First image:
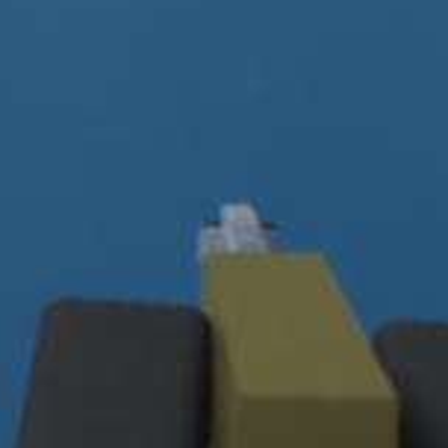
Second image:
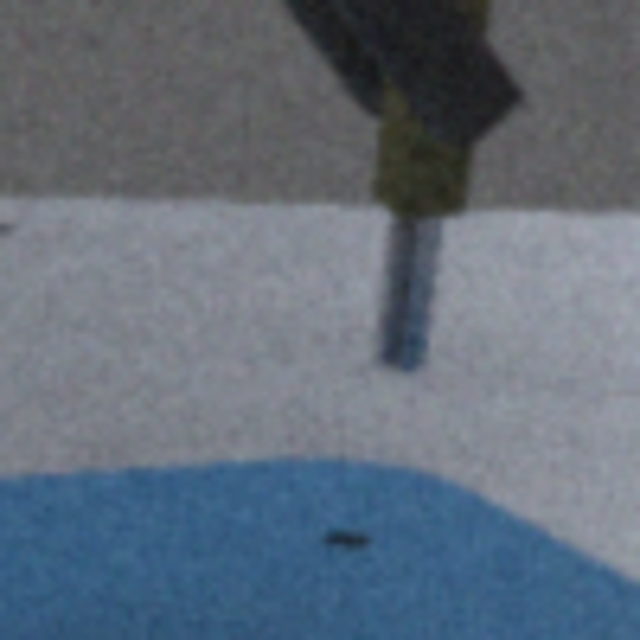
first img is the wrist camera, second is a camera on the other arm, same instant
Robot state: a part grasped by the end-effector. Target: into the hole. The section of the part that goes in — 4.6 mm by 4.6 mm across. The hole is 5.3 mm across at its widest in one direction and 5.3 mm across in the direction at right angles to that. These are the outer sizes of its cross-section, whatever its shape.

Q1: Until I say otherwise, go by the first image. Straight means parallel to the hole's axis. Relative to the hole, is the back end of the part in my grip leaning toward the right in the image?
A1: Yes
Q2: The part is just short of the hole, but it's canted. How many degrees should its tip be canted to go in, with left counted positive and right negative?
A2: -8°
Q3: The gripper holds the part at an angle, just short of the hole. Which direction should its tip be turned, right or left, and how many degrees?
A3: Right, 8 degrees
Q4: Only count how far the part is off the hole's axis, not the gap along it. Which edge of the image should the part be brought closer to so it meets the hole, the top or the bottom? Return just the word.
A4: bottom
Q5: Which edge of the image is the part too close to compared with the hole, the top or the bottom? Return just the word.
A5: top
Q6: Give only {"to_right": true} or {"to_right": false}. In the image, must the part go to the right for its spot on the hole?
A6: {"to_right": false}
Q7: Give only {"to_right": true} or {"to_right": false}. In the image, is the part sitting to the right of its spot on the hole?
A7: {"to_right": true}
